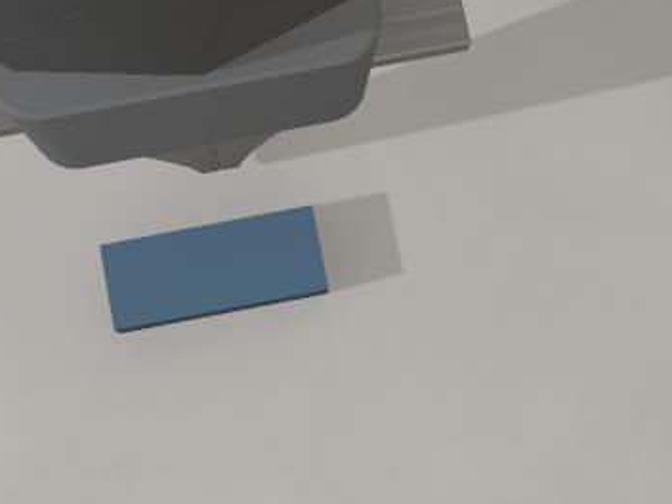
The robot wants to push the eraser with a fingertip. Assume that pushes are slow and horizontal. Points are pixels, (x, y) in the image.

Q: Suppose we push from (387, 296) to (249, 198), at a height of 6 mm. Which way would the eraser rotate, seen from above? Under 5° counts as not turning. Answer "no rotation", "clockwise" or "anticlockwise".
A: anticlockwise
